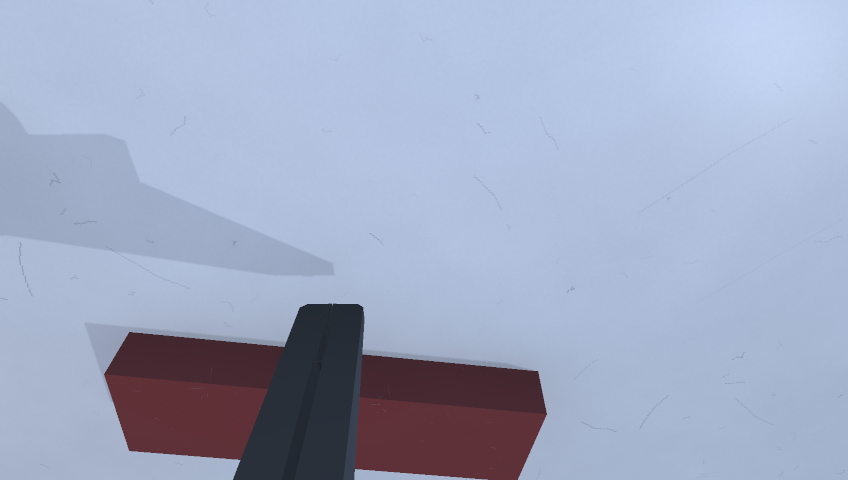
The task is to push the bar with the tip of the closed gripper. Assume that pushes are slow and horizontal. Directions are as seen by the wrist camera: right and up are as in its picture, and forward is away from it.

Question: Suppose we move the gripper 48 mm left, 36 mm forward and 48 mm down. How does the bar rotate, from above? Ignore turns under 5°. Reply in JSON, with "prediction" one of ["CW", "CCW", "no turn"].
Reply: {"prediction": "CCW"}
